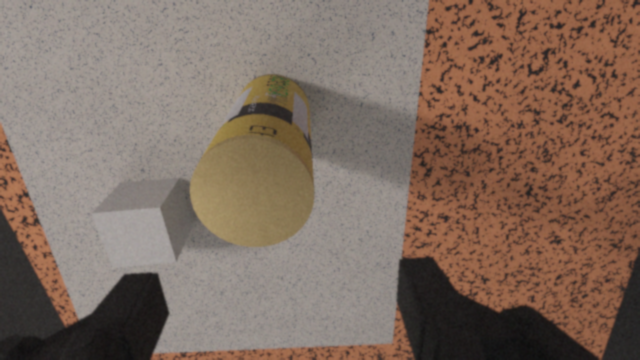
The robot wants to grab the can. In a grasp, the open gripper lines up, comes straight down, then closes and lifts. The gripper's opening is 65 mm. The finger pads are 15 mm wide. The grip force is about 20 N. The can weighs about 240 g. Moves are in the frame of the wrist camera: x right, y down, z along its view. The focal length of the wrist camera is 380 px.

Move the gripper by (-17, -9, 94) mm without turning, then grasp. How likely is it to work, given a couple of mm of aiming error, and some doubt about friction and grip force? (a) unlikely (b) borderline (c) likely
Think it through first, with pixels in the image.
Open fingertips: (205, 222) and (329, 216)
Their height above the table: 107 mm
Way in: clear.
The fingers overlap it by 27 mm from their tips.
They meet a corner or a slope.
That's too steep for friction to hold.
Answer: a

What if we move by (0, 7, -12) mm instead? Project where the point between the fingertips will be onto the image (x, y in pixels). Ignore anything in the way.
(276, 326)

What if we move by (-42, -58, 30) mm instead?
(172, 100)

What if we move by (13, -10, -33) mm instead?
(331, 283)

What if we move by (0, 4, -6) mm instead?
(279, 310)

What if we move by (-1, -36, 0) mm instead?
(278, 157)

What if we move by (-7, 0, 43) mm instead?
(273, 255)

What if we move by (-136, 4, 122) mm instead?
(75, 236)

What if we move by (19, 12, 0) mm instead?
(349, 328)
